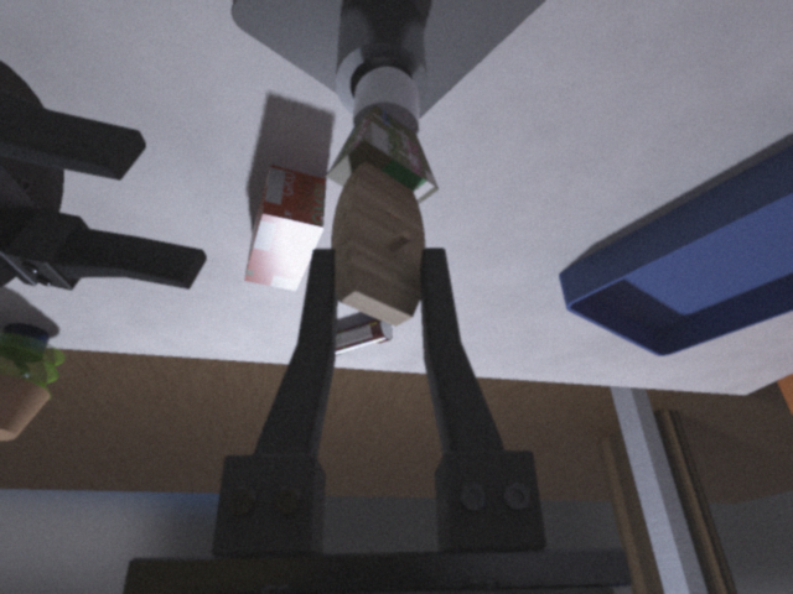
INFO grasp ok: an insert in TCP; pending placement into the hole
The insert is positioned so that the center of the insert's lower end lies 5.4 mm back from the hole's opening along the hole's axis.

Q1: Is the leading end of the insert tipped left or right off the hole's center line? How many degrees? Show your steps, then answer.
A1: Leading end at (387, 91)
50 mm back along its center line: (381, 206)
If it were straight, that would be at (389, 206)
The difference has a component of 7.9 px left
At about 3.66 px/mm, that's 7.9 / 3.66 = 2.2 mm
Its rear end leans asin(2.2 / 50) = 3° that way, so its leading end points right
Answer: Right, 3°
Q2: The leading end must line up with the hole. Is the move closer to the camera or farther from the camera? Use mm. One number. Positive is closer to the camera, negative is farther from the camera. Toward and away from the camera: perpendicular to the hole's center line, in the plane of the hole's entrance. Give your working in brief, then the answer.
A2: Leading end at (387, 91), hole at (381, 86)
Gap along the axis ≈ 5.4 mm
Pushed straight in, it lands at (387, 81)
Its miss has a component of 5.4 px closer to the camera
Scale that way ≈ 2.65 px/mm
Offset = 5.4 / 2.65 = 2.0 mm
Answer: -2.0
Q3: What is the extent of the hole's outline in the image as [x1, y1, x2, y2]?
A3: [349, 57, 413, 113]
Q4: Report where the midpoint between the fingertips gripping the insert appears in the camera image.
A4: (379, 263)
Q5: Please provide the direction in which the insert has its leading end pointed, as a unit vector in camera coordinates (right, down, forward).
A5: [0.02, -0.84, 0.54]
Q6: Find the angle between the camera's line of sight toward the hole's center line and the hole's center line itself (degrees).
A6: 35°
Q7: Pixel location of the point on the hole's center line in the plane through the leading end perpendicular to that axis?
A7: (381, 96)
